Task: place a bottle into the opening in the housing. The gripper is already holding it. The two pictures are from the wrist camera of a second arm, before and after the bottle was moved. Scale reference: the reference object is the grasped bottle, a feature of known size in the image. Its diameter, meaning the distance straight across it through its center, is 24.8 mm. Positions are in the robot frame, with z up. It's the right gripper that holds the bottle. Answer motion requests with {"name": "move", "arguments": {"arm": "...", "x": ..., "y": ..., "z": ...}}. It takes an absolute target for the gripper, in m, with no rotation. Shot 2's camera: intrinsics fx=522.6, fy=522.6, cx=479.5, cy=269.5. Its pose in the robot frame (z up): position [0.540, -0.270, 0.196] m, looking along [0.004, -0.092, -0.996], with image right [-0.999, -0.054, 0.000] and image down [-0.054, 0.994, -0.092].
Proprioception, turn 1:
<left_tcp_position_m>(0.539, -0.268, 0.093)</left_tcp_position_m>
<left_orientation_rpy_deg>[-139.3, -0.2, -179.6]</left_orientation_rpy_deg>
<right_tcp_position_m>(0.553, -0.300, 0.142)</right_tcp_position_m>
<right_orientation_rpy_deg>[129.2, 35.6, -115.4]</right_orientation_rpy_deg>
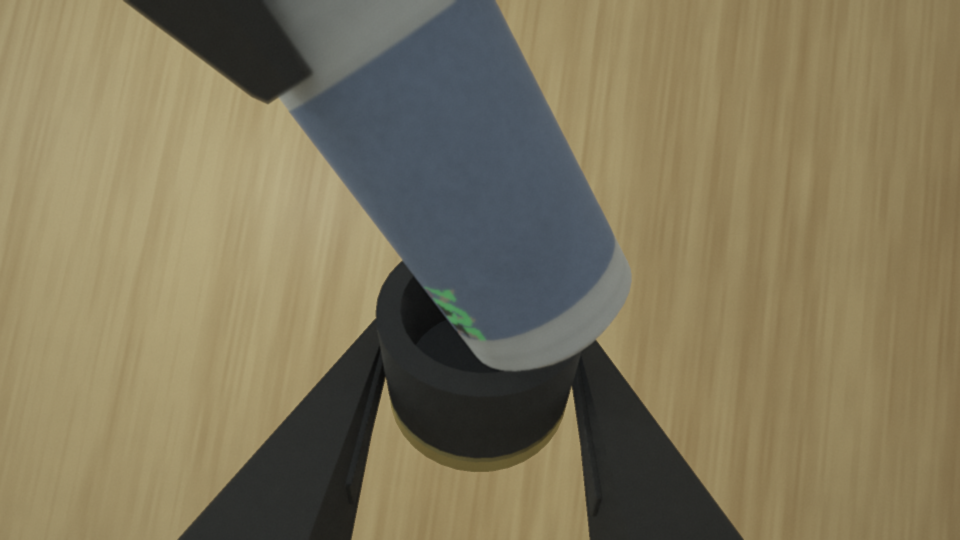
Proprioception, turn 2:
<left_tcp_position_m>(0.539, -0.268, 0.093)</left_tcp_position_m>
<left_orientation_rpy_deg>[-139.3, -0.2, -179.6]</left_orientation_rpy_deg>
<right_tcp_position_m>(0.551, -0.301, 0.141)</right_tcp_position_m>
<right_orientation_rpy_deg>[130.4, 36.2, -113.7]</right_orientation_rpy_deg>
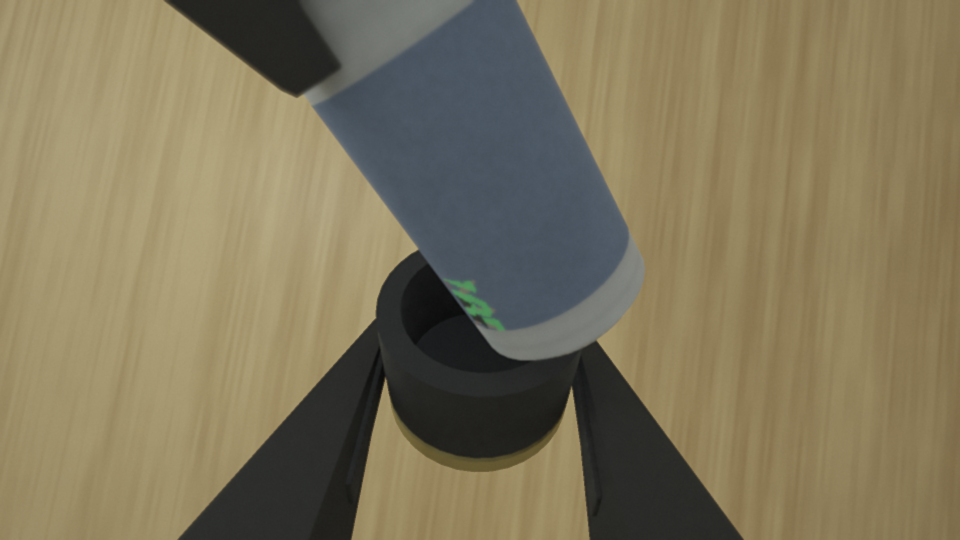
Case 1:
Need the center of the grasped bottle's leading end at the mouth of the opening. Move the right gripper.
{"name": "move", "arguments": {"arm": "right", "x": 0.563, "y": -0.300, "z": 0.134}}

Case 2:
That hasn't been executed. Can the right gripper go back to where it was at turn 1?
{"name": "move", "arguments": {"arm": "right", "x": 0.553, "y": -0.300, "z": 0.142}}
